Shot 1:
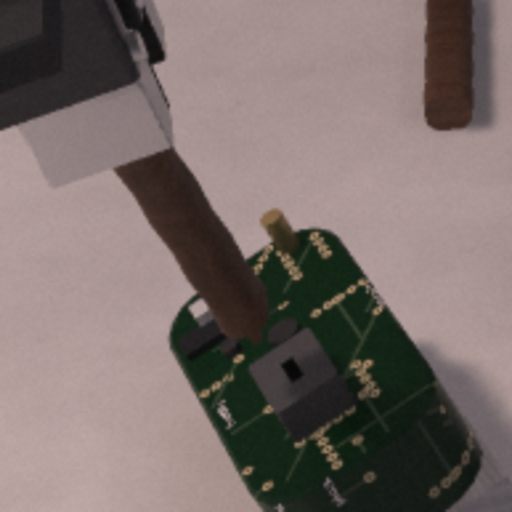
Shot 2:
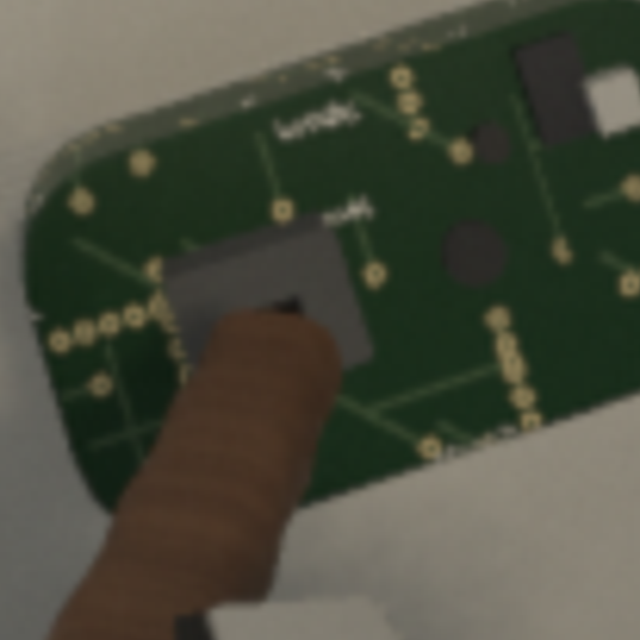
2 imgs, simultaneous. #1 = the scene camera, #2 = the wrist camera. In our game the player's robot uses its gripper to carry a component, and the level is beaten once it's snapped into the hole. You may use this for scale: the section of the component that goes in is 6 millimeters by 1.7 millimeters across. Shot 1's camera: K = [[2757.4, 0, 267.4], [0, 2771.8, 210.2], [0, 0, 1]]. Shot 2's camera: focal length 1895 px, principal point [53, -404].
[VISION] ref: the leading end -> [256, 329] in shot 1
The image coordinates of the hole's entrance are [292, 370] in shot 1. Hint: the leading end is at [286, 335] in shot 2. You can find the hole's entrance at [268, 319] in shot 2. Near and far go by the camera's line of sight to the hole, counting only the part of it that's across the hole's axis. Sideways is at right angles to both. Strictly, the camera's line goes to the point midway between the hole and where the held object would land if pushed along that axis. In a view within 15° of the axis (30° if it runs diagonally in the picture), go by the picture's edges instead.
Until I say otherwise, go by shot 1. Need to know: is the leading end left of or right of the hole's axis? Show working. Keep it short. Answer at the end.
Leading end at [256, 329], hole at [292, 370]
Gap along the axis ≈ 10.5 mm
Pushed straight in, it lands at [285, 371]
Its miss has a component of 6.4 px left
Scale that way ≈ 5.82 px/mm
Offset = 6.4 / 5.82 = 1.1 mm
Answer: Left

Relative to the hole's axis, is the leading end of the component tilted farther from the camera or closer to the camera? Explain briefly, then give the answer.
If it were straight, the component would be seen about 57° from end-on
It's seen about 39° from end-on
Its rear end leans 57 - 39 = 18° closer to the camera, so its leading end points farther from the camera
Answer: Farther

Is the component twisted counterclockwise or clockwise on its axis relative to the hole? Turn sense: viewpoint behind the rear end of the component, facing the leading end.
Clockwise
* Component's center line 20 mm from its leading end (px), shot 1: [215, 265]
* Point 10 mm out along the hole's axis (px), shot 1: [264, 329]
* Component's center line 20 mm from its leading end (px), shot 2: [244, 431]
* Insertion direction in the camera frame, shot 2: [-0.01, 0.11, 0.99]
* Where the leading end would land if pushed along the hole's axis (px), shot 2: [271, 305]
